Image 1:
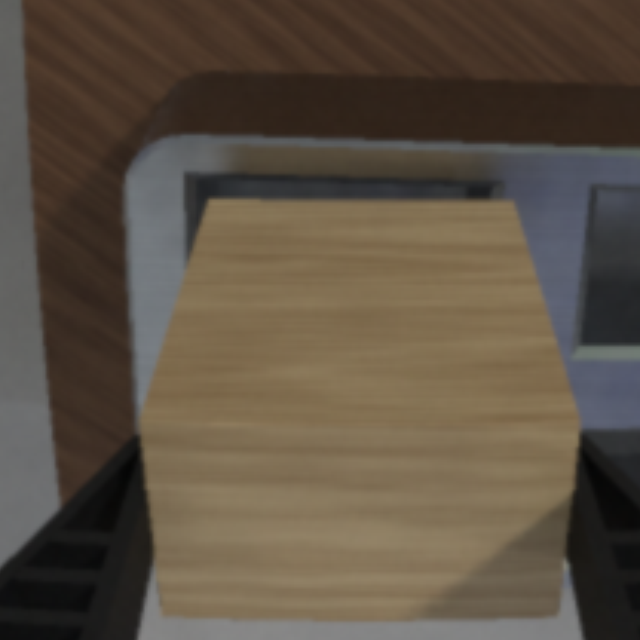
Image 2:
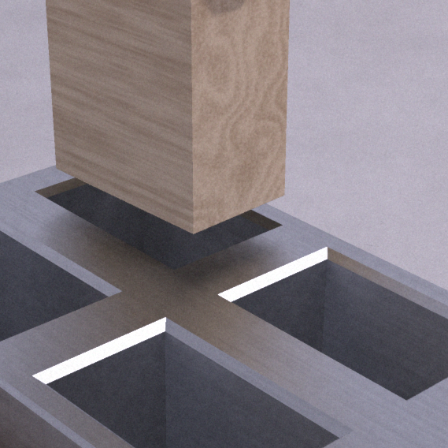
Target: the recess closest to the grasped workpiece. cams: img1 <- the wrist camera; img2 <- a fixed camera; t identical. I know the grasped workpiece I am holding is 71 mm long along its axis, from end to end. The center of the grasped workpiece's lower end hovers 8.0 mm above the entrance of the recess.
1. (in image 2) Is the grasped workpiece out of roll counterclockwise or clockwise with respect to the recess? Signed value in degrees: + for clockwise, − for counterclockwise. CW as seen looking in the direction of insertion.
-2
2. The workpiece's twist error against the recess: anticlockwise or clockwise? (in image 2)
The twist error is anticlockwise.
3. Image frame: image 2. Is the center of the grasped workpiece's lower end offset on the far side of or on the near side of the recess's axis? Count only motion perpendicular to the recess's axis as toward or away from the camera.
Near side
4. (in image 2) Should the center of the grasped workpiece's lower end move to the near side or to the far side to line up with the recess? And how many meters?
0.0017 m to the far side
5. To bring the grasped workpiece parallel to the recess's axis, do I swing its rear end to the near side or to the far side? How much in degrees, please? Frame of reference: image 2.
0°
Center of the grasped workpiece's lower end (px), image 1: [360, 281]
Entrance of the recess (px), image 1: [341, 269]
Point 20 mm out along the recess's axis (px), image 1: [340, 319]
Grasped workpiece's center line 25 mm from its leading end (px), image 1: [360, 350]
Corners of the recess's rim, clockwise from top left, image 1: [194, 182], [493, 191], [480, 349], [197, 341]
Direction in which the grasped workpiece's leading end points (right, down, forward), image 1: [-0.01, -0.35, 0.94]
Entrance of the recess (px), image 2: [155, 207]
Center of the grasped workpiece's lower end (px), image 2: [168, 182]
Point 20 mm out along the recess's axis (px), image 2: [154, 135]
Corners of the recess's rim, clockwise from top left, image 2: [44, 191], [139, 159], [272, 224], [175, 264]
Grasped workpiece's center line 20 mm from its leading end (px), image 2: [166, 107]
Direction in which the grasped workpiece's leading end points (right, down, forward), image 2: [0.00, 0.88, 0.48]
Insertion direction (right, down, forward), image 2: [-0.01, 0.87, 0.49]
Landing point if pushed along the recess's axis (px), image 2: [168, 210]
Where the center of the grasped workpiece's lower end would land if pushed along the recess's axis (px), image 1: [360, 262]
